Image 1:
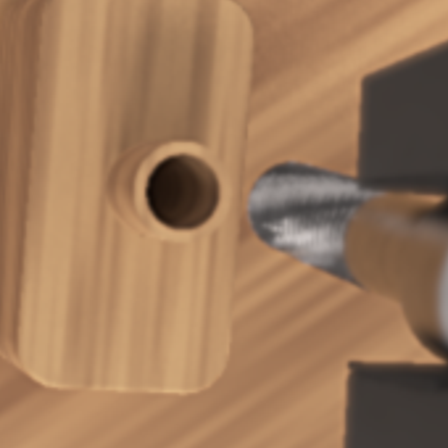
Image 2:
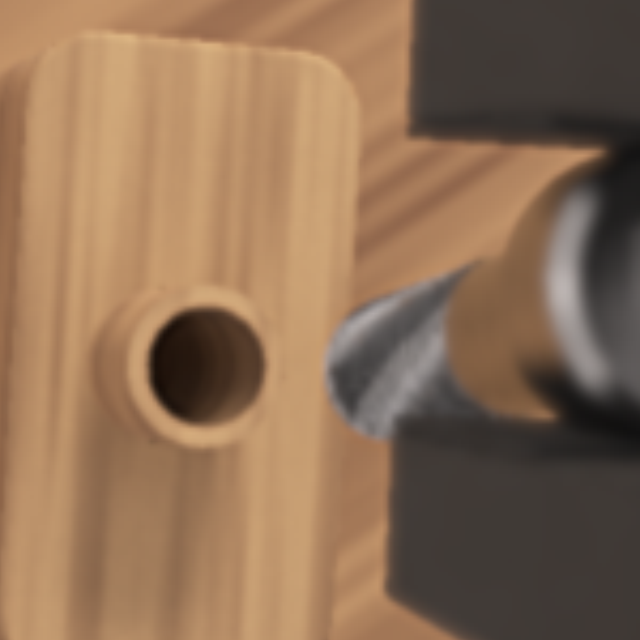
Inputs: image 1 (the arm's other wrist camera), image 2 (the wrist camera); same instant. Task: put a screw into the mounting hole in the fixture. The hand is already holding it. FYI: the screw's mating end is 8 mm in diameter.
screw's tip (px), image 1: (288,206)
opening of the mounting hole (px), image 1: (183,192)
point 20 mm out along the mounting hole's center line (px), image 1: (238,199)
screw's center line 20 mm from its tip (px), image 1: (382,240)
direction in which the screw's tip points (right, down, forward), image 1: [-0.38, -0.20, 0.90]
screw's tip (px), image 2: (391,370)
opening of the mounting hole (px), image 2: (206,366)
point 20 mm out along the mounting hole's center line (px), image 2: (291,368)
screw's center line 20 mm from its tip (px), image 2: (510,337)
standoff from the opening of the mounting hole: 36.7 mm
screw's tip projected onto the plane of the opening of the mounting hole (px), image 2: (216,366)
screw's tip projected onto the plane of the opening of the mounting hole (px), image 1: (176,192)

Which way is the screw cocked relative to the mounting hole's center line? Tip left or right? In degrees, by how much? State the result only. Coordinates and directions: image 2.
2° right

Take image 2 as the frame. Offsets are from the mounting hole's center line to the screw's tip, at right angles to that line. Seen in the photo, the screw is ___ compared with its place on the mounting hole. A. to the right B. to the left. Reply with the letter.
A

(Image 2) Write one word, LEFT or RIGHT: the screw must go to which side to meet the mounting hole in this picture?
LEFT

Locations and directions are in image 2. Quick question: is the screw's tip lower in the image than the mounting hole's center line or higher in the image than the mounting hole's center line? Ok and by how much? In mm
0.0 mm

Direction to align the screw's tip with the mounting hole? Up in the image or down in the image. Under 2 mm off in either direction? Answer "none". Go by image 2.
none

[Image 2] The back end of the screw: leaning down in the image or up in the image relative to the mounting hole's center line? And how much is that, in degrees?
5° up

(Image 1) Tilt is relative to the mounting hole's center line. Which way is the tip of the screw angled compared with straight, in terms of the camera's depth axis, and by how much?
Toward the camera, 3°

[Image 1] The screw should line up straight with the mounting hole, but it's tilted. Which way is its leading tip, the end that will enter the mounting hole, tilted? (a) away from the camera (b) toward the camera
b
